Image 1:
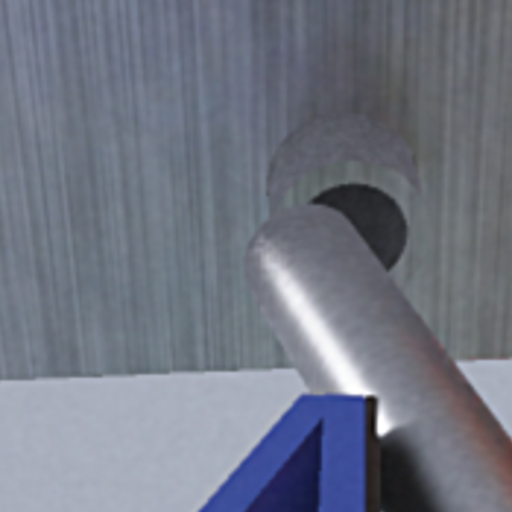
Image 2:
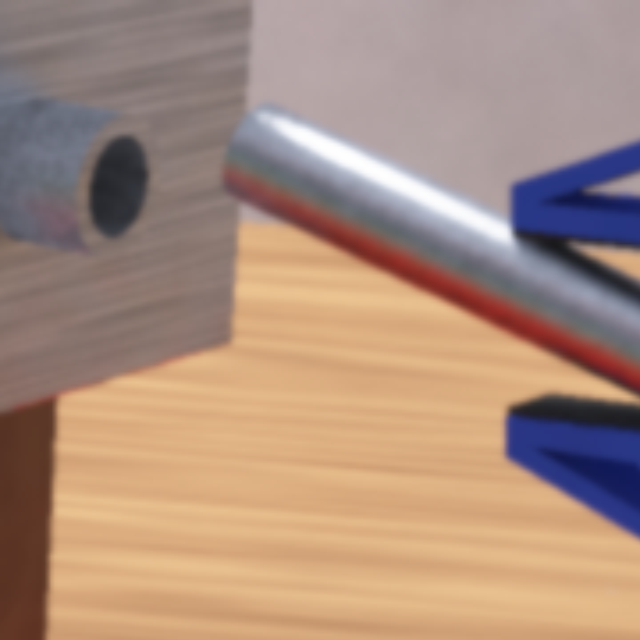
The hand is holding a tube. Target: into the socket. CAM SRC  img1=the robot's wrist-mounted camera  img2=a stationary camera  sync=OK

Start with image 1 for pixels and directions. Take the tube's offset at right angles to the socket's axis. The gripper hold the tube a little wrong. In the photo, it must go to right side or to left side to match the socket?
Right side
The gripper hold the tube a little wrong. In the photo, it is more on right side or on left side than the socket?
Left side
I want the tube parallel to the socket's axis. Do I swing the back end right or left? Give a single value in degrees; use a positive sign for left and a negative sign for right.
14
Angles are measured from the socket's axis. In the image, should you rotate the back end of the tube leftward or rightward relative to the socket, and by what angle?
Leftward, 14°
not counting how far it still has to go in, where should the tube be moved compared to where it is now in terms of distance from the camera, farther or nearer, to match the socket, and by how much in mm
farther, 4.1 mm
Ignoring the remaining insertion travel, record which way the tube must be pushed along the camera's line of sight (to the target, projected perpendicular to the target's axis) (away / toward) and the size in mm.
Away, 4.1 mm
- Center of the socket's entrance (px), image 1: (351, 235)
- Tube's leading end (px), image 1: (302, 260)
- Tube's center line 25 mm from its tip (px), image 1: (432, 456)
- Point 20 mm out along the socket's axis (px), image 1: (376, 377)
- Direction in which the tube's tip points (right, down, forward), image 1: [-0.29, -0.55, 0.79]
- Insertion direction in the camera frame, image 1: [-0.05, -0.58, 0.81]
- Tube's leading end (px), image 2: (252, 150)
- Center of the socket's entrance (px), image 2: (118, 186)
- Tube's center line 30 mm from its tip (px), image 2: (557, 298)
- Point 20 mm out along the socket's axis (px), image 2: (322, 227)
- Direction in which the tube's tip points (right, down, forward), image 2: [-0.78, -0.48, 0.41]
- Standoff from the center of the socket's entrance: 10.5 mm
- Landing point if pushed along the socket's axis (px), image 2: (147, 130)
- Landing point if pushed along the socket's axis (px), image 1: (294, 192)
